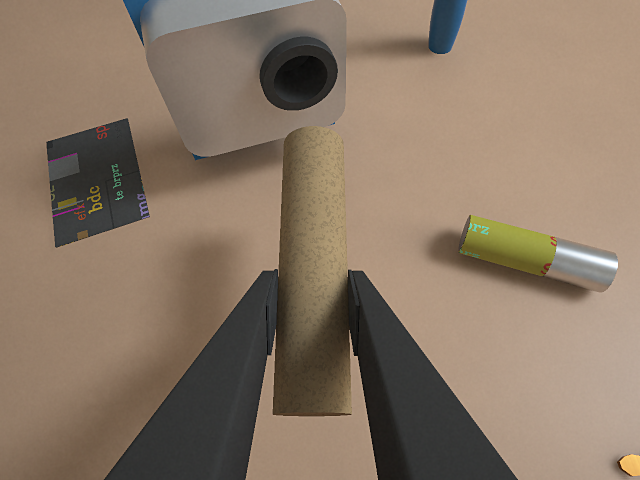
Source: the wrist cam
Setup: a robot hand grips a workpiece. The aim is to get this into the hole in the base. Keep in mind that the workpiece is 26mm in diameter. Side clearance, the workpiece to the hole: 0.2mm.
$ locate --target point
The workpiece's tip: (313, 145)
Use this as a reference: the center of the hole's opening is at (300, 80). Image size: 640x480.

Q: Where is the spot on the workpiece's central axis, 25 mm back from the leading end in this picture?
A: (313, 195)

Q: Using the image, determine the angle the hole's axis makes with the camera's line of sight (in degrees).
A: 41°

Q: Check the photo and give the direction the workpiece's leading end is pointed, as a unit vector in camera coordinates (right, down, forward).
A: [0.00, -0.91, 0.42]

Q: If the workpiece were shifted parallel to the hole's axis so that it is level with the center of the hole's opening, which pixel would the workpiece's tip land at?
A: (290, 87)

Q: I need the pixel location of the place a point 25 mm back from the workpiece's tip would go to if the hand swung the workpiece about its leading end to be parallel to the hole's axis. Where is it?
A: (331, 190)

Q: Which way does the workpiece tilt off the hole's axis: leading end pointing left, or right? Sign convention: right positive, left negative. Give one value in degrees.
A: 18

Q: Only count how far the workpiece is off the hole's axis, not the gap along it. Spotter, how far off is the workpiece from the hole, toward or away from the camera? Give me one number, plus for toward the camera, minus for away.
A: -1 mm
